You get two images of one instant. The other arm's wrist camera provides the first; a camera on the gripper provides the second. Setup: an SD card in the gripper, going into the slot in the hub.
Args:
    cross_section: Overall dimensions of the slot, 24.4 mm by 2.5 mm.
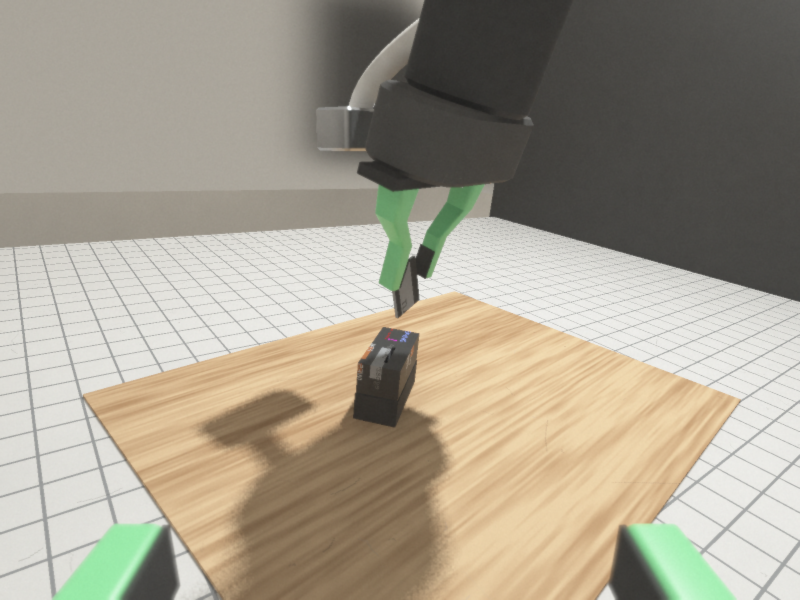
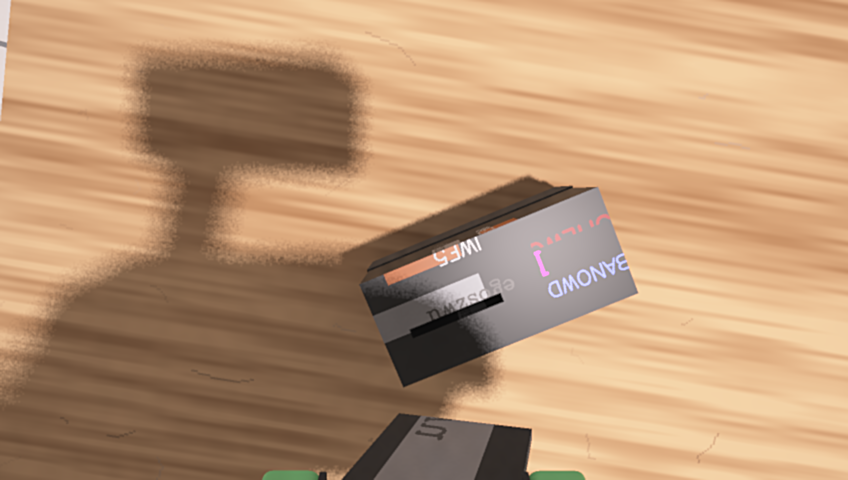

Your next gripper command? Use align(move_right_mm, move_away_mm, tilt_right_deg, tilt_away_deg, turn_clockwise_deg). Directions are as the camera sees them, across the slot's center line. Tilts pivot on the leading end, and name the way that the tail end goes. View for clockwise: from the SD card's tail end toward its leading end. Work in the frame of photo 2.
align(3.3, -10.7, 15, 6, -22)
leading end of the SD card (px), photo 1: (407, 308)
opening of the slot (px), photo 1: (389, 354)
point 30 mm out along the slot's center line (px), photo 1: (393, 313)
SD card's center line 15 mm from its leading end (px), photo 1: (405, 288)
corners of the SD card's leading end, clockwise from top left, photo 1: (395, 317), (417, 299), (419, 300), (398, 318)
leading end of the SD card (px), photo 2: (463, 425)
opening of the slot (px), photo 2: (456, 315)
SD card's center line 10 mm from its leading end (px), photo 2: (450, 450)
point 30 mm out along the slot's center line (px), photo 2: (466, 352)
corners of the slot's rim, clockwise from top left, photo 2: (409, 329), (500, 292), (504, 301), (412, 338)
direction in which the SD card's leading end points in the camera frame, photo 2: [0.27, -0.05, 0.96]
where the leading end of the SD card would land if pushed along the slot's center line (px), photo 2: (452, 359)
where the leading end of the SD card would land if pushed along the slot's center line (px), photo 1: (402, 361)

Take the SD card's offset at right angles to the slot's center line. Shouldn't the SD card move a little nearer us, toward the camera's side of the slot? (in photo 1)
No

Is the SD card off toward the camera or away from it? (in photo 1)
toward

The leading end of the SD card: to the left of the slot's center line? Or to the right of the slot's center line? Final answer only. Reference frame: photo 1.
right

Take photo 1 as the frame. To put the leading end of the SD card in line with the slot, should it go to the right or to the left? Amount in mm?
8.7 mm left
